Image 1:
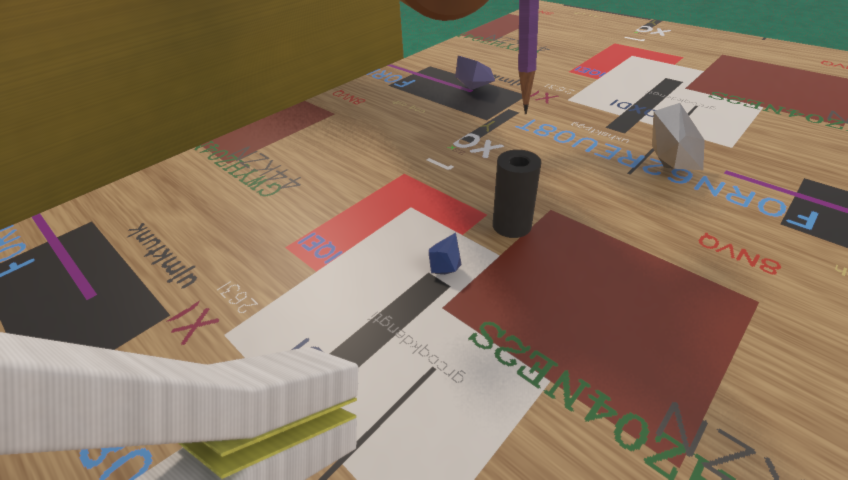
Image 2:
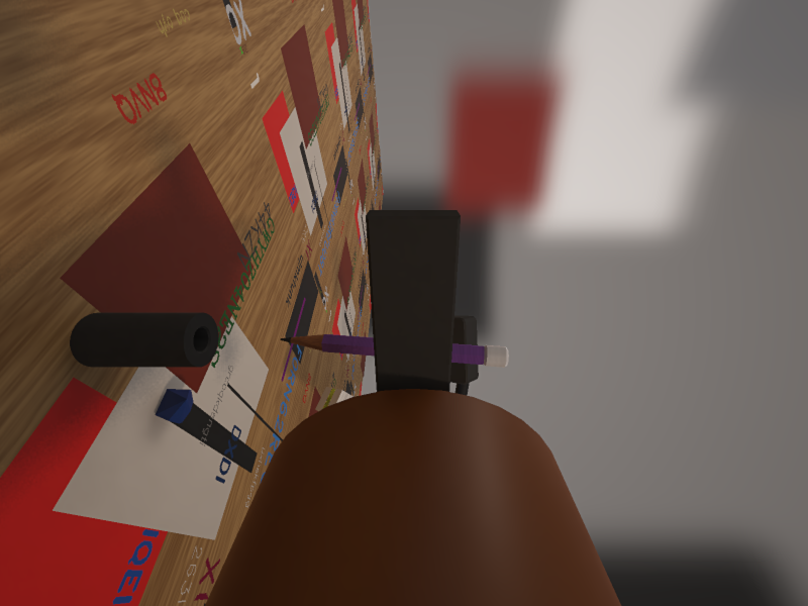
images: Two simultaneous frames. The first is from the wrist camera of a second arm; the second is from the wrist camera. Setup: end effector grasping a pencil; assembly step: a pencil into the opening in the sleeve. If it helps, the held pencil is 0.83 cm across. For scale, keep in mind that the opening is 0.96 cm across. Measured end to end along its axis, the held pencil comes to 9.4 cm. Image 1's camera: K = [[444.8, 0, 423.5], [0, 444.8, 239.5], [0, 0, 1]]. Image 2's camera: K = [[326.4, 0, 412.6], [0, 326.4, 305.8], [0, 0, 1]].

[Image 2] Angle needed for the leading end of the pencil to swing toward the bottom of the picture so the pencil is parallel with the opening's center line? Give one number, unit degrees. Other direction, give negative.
4
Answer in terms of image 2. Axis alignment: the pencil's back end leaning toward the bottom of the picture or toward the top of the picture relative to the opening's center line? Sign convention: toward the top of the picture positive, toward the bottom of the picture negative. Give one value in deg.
-4
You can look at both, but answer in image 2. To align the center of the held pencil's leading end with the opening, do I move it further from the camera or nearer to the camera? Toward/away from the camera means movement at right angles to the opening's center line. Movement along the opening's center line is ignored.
nearer
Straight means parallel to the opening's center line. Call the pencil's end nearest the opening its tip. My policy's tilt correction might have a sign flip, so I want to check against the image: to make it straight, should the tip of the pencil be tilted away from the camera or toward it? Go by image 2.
The tip should be tilted toward the camera.
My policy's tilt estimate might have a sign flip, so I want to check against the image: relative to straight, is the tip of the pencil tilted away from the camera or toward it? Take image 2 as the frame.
The tip is tilted away from the camera.
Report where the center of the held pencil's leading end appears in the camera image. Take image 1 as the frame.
[525, 114]
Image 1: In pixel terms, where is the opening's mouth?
[519, 160]
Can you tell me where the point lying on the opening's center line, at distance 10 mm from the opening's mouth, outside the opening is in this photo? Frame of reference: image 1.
[521, 142]
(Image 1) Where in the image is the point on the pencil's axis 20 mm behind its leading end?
[527, 67]
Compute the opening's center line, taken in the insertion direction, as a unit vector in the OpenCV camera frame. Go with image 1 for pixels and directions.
[0.05, 0.74, 0.67]
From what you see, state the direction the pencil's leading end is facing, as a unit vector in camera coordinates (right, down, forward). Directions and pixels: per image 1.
[0.11, 0.80, 0.59]
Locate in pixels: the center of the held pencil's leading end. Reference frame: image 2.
[280, 339]
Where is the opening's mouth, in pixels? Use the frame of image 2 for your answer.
[202, 339]
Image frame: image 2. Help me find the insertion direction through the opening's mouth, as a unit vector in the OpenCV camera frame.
[-1.00, 0.00, 0.00]
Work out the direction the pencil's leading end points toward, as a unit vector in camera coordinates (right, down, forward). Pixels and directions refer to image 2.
[-0.99, -0.07, 0.09]
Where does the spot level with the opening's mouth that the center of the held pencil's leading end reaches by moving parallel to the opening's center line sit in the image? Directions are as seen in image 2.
[213, 339]
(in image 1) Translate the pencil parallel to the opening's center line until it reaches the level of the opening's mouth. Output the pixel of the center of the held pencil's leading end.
[519, 168]
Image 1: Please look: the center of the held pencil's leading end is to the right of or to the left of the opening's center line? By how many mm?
1 mm right
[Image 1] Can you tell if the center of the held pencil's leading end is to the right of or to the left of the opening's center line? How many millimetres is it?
1 mm right
